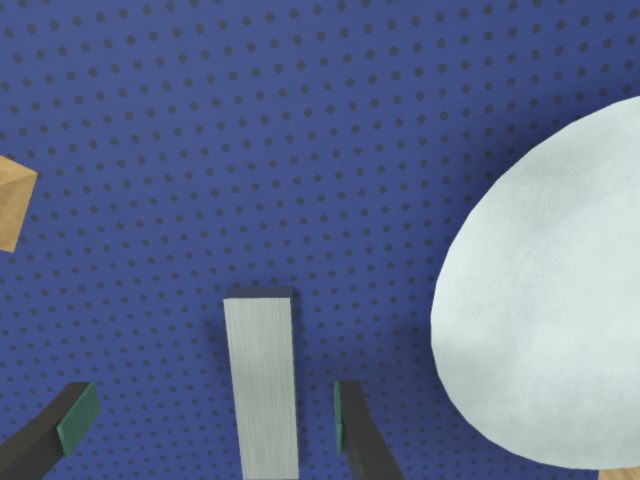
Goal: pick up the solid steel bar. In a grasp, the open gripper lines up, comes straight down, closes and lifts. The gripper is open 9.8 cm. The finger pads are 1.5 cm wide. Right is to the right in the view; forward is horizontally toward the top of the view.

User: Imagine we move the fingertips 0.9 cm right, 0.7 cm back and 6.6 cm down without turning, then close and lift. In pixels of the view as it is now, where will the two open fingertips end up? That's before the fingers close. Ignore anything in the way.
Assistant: [173, 325] and [347, 323]

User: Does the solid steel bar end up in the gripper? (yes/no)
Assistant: no

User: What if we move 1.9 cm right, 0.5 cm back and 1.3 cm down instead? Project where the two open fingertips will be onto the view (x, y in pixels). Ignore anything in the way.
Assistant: [156, 384] and [375, 382]

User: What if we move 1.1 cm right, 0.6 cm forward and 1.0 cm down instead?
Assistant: [133, 368] and [359, 366]

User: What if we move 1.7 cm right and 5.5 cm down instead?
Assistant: [179, 325] and [362, 323]

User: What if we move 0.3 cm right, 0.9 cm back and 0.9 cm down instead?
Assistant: [119, 399] and [341, 397]
